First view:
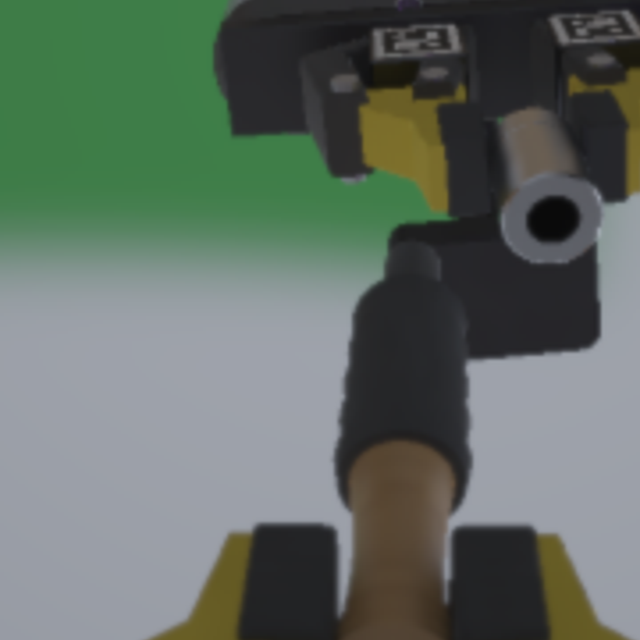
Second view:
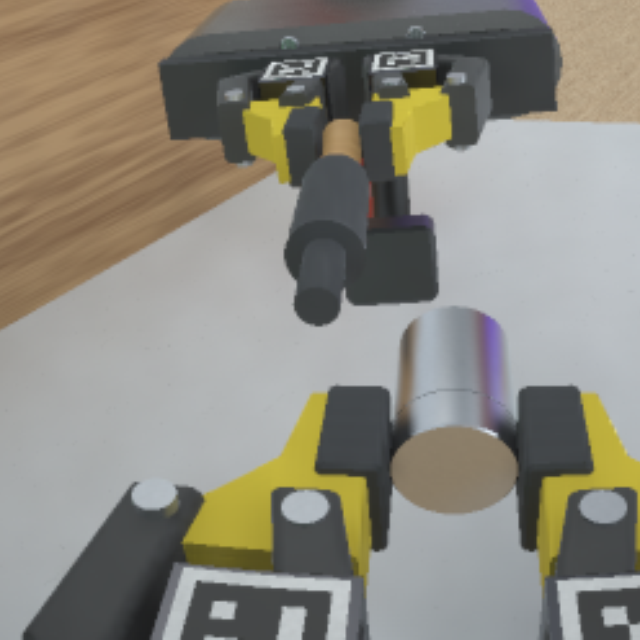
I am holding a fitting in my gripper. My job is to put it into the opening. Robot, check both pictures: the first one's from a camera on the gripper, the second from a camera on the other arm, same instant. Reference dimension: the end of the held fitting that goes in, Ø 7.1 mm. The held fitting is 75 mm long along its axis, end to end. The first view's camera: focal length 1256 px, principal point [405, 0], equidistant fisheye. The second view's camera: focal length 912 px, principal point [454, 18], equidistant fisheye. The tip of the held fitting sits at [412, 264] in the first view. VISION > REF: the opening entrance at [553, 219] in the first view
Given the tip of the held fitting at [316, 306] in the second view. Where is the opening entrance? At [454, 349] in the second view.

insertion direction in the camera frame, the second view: [0.00, 0.27, -0.96]
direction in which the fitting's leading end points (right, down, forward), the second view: [0.06, 0.21, -0.98]
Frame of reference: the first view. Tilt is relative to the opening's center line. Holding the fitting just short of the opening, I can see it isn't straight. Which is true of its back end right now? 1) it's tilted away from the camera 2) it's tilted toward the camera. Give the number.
2
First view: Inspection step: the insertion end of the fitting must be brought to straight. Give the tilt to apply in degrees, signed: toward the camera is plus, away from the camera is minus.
4°
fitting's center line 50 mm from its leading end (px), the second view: [337, 181]
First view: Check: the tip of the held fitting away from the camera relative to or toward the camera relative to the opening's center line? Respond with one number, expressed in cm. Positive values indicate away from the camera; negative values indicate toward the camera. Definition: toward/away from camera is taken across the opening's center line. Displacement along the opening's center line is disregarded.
-0.50
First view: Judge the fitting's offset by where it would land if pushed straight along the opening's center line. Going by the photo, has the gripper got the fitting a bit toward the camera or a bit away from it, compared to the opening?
A bit toward the camera, 5.0 mm.
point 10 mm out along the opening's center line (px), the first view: [564, 253]
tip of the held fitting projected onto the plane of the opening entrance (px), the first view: [408, 217]
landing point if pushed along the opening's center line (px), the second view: [304, 359]
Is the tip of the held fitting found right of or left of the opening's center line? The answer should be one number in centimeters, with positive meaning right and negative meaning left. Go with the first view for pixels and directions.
-2.00
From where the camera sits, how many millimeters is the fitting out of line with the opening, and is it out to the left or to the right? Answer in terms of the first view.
20.0 mm, to the left
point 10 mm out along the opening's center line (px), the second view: [454, 308]
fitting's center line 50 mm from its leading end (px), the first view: [401, 490]
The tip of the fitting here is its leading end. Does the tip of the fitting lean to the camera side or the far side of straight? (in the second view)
It leans to the camera side, by 4°.
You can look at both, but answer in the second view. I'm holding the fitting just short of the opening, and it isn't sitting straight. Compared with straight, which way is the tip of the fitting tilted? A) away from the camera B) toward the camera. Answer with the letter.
B
